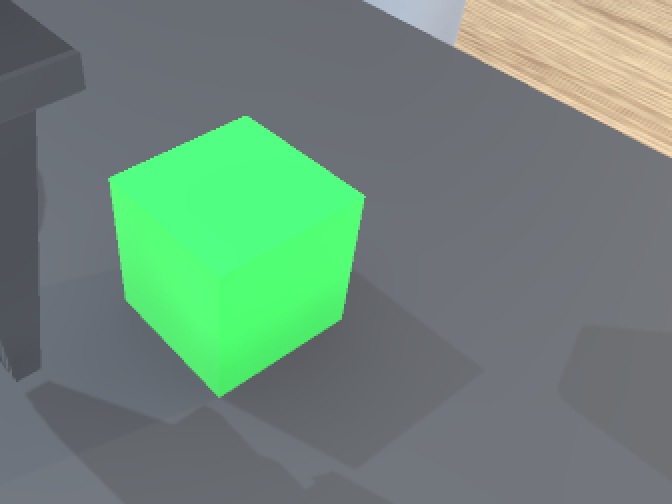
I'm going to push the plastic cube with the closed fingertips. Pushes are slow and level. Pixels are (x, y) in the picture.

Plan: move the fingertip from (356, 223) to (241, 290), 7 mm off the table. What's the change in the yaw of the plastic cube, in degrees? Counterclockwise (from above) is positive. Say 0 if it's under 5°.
0

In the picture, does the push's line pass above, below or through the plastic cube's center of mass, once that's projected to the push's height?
Through it

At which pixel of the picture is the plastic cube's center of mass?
(233, 253)

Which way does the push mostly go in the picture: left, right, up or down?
left
